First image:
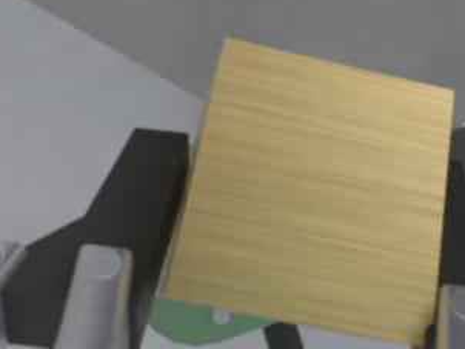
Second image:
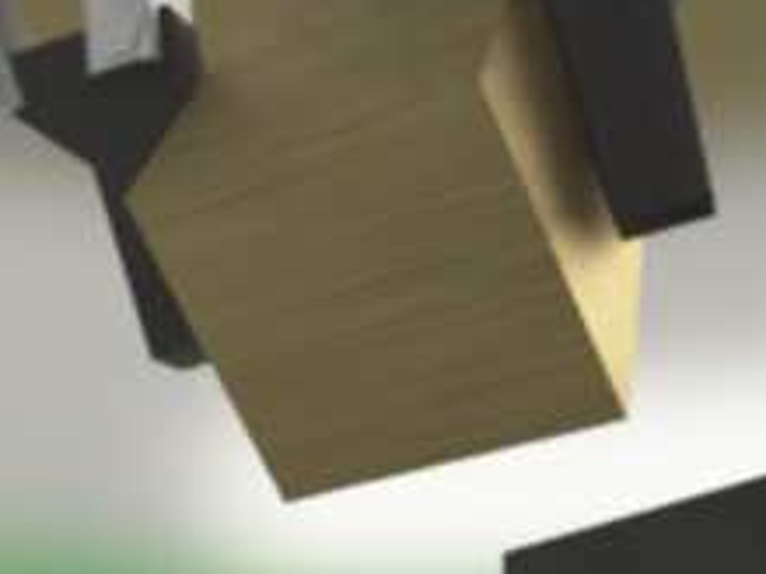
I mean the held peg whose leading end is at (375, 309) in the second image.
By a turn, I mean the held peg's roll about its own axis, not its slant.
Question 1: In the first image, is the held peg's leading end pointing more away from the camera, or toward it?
away

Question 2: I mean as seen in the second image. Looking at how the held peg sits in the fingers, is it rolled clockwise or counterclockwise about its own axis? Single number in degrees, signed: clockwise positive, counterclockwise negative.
-5

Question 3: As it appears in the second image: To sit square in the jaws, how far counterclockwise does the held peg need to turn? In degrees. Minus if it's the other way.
-5

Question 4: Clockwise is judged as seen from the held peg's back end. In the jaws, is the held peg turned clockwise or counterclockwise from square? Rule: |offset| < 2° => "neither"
clockwise

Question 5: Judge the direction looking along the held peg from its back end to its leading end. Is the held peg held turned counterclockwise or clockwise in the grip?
clockwise
